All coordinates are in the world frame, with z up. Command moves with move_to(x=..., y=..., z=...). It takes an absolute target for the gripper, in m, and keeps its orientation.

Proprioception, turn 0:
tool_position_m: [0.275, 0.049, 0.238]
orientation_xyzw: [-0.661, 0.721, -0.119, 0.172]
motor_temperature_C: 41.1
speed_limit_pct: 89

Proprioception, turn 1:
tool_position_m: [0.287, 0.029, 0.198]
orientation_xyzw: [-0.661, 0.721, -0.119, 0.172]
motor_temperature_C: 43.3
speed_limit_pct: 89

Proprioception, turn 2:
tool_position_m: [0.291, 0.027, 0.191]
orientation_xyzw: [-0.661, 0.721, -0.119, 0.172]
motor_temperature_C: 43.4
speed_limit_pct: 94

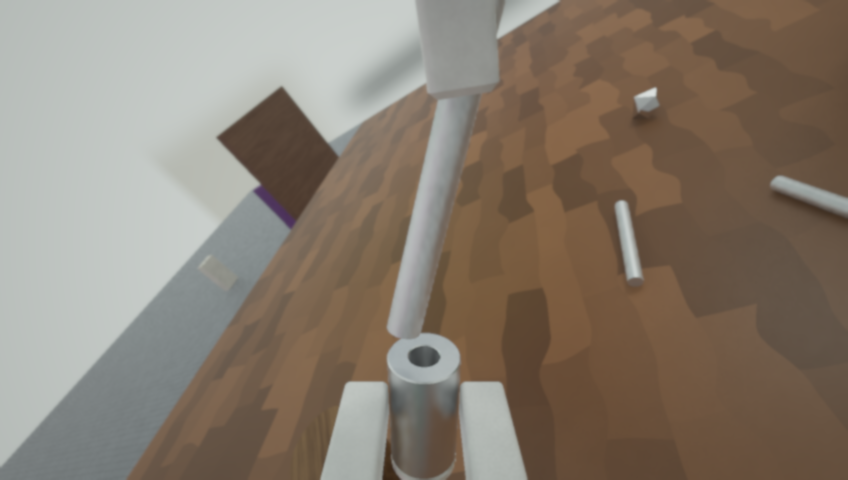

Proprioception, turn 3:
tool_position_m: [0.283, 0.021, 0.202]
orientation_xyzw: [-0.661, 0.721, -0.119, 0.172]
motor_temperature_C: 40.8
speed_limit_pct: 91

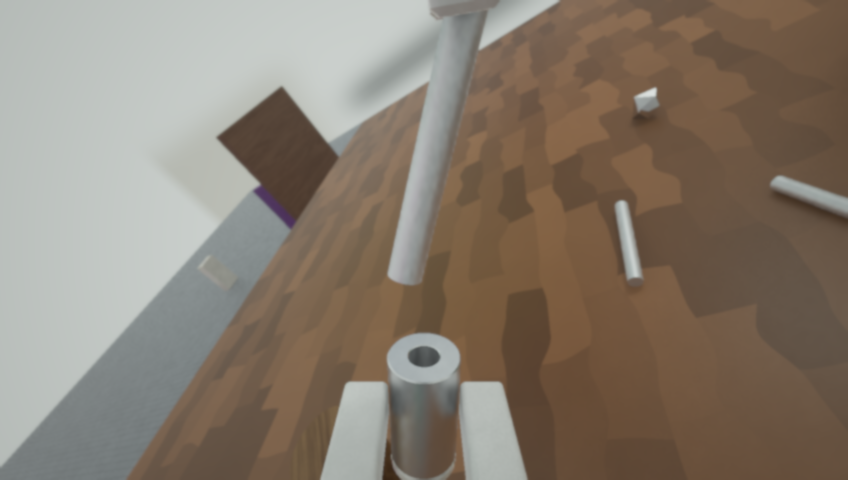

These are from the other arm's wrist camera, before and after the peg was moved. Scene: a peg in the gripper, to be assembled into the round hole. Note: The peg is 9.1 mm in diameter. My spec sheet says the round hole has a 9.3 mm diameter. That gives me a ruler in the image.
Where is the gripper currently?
[0.283, 0.021, 0.202]
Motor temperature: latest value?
40.8 C
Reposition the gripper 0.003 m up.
move_to(x=0.283, y=0.021, z=0.205)
